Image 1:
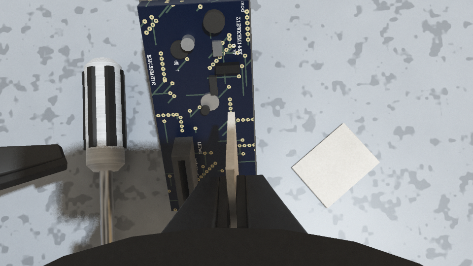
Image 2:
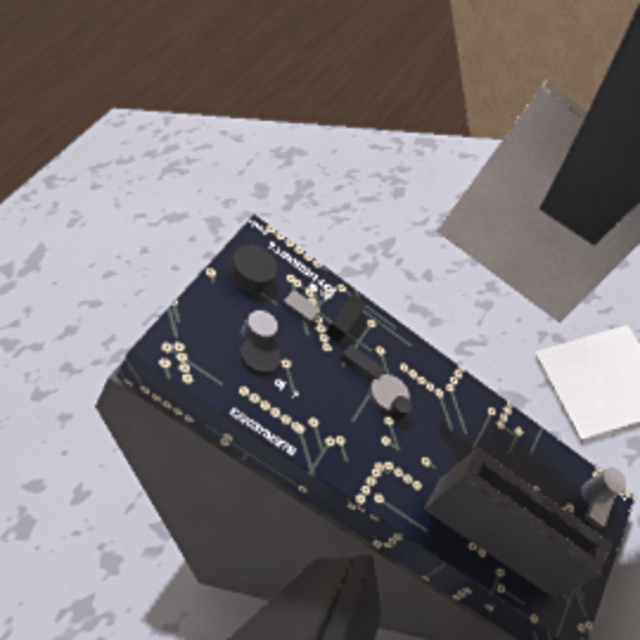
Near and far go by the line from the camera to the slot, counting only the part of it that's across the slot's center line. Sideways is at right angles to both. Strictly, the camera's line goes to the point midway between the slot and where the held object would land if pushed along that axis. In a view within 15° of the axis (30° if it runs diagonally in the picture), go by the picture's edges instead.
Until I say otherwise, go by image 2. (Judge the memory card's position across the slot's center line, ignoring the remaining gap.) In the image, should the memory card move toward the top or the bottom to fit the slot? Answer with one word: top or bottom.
bottom
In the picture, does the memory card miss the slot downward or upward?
It misses upward in the picture.
